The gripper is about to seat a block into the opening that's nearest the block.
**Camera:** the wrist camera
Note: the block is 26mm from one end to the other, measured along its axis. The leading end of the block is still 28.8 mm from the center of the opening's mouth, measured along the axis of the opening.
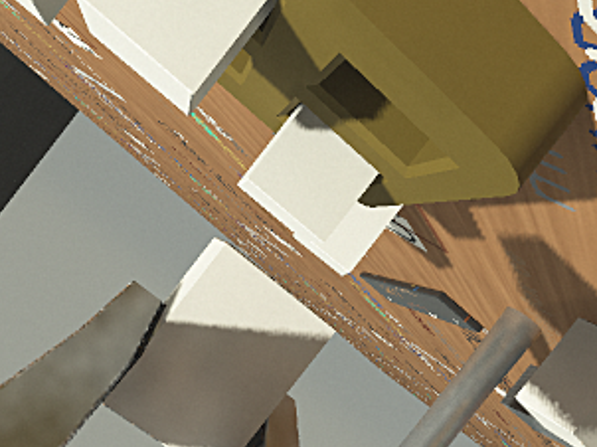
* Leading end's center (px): [272, 280]
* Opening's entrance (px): [377, 124]
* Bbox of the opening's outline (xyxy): [313, 62, 449, 172]
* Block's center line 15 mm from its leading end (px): [207, 362]
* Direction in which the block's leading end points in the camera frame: [0.62, -0.79, -0.02]
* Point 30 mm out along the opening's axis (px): [255, 279]
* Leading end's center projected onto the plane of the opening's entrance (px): [397, 119]
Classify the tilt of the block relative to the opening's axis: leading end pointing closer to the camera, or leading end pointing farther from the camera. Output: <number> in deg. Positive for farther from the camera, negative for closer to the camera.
0
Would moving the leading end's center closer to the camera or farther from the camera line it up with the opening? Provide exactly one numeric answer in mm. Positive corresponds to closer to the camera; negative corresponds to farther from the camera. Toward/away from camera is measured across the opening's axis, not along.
-7.8
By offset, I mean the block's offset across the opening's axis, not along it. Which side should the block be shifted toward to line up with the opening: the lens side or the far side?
the far side
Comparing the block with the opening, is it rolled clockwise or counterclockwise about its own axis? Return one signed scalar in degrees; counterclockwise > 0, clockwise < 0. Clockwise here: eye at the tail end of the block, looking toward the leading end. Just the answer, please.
-1
